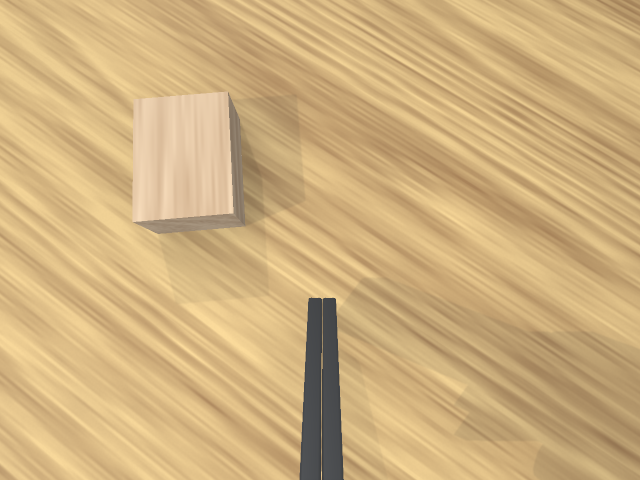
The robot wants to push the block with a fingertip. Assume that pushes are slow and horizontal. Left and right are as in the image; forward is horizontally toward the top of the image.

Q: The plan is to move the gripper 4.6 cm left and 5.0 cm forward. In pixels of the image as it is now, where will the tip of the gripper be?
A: [209, 188]

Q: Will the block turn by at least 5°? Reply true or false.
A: false
